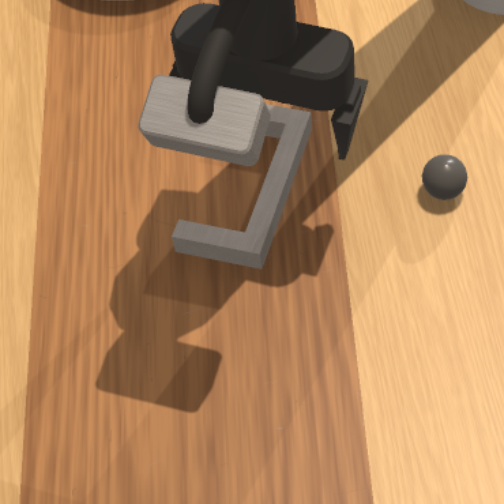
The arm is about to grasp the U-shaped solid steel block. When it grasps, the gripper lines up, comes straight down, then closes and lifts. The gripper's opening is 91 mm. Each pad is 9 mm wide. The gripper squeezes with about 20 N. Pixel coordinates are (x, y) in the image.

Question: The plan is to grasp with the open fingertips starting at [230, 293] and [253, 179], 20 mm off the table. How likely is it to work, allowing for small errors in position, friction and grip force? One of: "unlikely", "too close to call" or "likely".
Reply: unlikely
